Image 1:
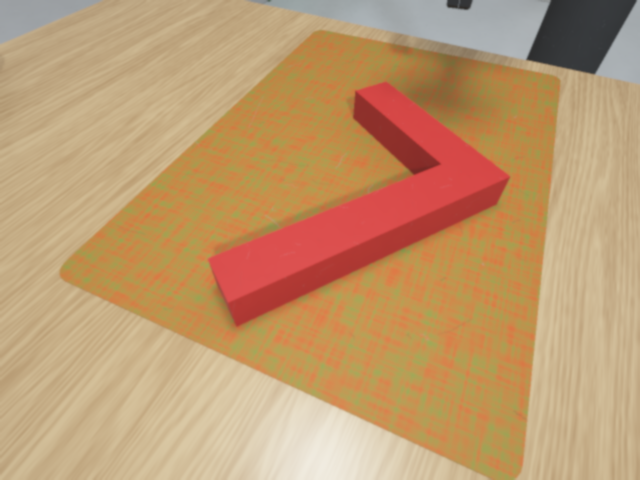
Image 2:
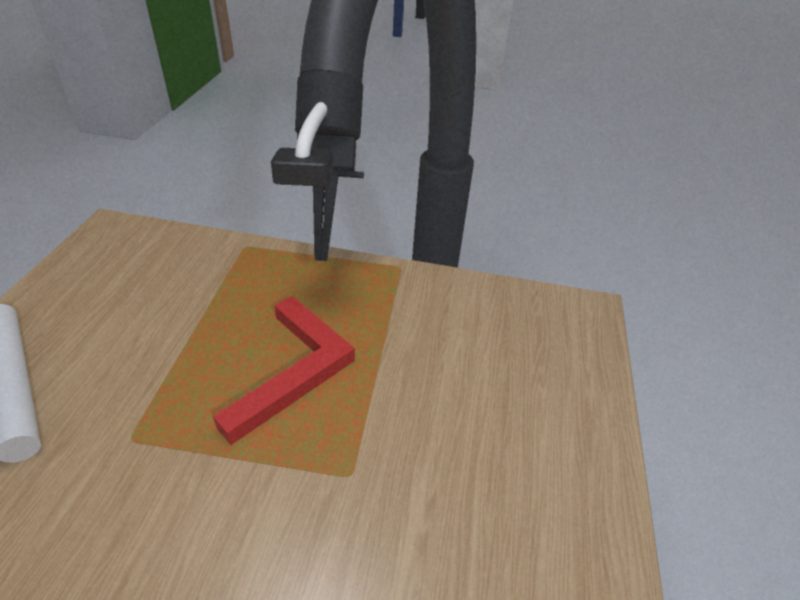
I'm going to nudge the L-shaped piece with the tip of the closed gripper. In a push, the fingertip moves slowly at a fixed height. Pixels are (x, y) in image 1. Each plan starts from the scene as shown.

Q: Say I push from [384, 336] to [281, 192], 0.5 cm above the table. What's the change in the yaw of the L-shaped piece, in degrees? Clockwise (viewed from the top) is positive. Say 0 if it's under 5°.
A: 43

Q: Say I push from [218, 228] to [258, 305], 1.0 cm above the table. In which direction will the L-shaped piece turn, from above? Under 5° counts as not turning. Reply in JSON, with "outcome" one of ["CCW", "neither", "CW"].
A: {"outcome": "CCW"}

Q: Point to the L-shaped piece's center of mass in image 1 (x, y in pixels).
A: [386, 188]

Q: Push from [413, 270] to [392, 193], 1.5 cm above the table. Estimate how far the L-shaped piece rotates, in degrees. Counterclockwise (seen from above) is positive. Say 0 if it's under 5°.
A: 0

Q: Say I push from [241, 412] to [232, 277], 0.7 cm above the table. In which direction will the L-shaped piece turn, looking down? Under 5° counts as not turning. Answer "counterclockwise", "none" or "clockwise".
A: clockwise

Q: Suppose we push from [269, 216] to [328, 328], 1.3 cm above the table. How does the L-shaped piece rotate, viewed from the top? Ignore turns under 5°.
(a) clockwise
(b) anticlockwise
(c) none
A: b

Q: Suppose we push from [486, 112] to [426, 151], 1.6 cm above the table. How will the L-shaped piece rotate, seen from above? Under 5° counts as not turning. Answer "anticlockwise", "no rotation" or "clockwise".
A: no rotation

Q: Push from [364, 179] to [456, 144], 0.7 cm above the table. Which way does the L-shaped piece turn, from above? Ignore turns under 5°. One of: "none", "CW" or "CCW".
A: CW

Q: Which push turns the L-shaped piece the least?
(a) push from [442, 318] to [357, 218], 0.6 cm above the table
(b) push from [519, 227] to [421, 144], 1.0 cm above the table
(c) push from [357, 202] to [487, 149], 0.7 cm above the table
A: (c)
